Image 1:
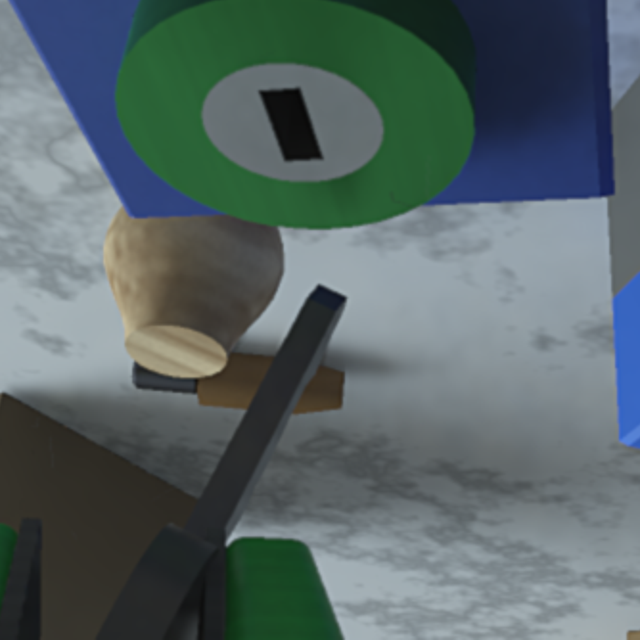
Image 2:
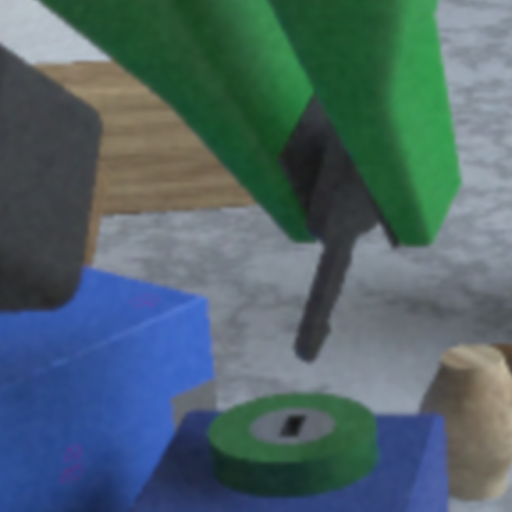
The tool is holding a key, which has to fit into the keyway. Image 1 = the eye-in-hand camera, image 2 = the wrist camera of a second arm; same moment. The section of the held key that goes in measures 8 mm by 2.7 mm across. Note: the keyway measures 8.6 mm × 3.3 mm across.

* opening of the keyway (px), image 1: [292, 125]
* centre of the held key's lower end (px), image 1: [331, 296]
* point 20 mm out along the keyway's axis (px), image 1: [258, 353]
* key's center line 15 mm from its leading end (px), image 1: [252, 449]
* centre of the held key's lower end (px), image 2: [306, 358]
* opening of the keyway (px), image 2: [292, 425]
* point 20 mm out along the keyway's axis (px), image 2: [284, 314]
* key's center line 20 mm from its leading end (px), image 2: [337, 257]
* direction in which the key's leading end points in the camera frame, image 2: [-0.35, 0.85, 0.39]
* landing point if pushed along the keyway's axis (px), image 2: [308, 387]
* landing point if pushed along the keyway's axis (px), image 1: [337, 243]

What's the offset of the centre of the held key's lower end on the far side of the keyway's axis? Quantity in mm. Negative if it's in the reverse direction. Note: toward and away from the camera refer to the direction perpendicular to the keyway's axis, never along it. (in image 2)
16

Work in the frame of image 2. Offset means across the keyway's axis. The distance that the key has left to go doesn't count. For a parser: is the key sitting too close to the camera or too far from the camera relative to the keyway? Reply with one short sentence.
It is too far from the camera.

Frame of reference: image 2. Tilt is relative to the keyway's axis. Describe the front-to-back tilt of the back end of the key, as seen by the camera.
Leaning toward the camera

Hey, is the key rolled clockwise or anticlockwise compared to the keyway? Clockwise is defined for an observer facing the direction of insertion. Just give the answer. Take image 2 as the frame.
clockwise

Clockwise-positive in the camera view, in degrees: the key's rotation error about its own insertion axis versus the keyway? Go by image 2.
19°

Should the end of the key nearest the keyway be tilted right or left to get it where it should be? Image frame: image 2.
right

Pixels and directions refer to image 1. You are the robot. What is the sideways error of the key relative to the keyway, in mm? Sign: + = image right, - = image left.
+5 mm

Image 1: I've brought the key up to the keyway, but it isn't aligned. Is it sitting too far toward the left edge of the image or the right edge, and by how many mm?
The right edge, 5 mm
